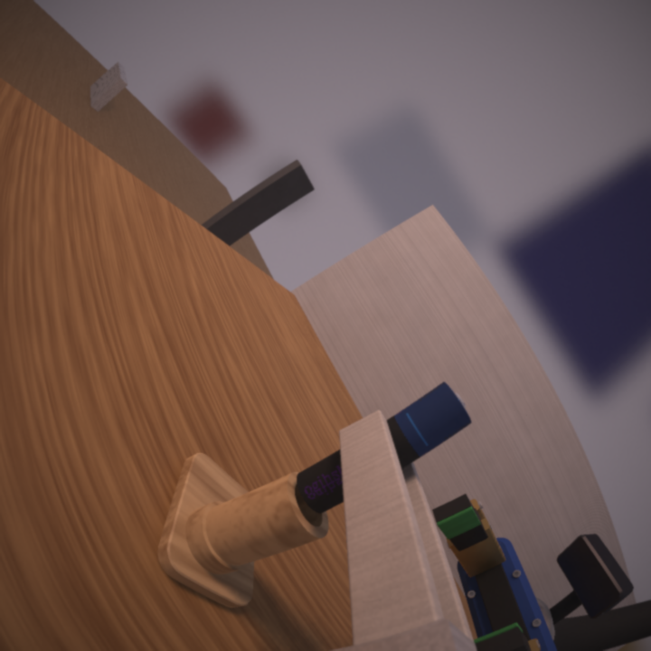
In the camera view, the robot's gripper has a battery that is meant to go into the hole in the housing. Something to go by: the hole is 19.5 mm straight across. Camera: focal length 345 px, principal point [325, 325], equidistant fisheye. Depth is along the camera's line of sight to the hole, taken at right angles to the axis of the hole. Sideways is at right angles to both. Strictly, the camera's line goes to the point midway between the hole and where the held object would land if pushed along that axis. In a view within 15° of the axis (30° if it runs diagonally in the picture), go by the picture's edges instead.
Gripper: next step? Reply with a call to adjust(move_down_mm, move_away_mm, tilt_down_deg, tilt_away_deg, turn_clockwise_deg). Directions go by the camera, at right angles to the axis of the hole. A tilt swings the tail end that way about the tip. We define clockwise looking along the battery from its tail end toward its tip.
adjust(4.0, 2.0, 4, 0, 0)
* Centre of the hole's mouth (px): [309, 504]
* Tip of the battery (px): [310, 493]
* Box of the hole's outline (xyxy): [294, 482, 322, 526]
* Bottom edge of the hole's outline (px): [319, 526]
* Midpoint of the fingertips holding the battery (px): [377, 447]
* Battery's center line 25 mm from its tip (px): [365, 462]
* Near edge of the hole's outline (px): [299, 509]
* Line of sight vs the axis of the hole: 66°
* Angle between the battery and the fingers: 93°
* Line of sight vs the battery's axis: 67°
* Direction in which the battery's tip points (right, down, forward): [-0.82, 0.57, 0.10]
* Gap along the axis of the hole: 3.4 mm
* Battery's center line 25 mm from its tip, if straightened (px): [367, 465]
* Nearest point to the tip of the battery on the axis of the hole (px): [316, 501]
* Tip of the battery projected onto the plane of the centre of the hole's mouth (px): [302, 496]
